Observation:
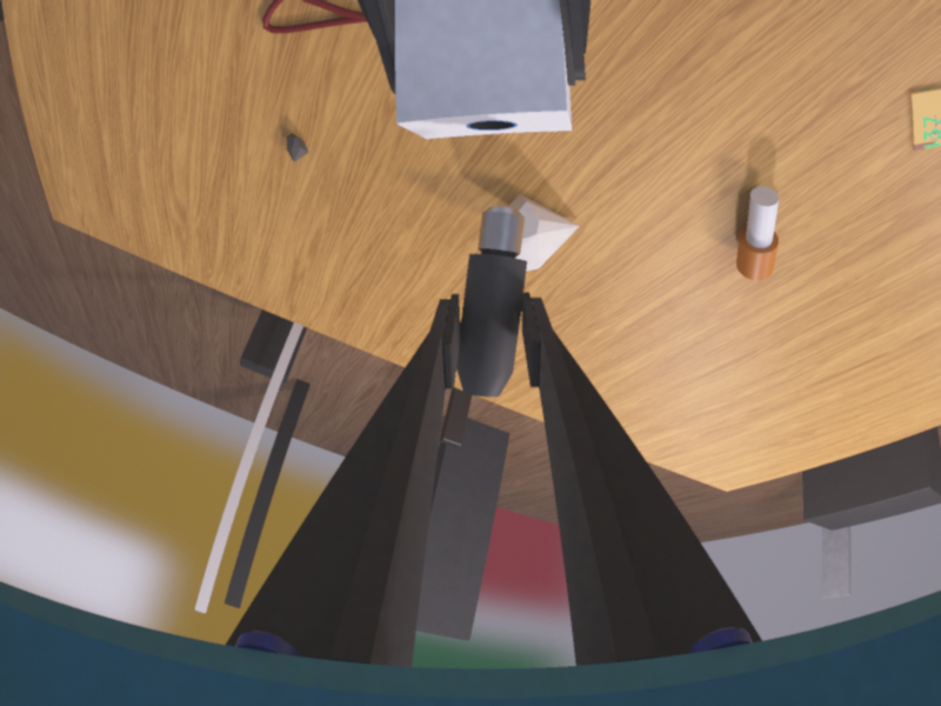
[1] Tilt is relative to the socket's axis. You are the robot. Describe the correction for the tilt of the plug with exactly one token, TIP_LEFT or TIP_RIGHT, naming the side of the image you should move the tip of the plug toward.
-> TIP_LEFT

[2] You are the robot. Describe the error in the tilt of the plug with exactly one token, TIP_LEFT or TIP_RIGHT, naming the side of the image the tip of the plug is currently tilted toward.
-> TIP_RIGHT

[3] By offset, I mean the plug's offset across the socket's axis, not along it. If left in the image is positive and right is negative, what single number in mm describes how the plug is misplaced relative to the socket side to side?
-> -2.8 mm

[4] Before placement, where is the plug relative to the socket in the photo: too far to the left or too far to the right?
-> It's too far to the right.

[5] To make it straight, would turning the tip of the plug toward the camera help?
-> Yes
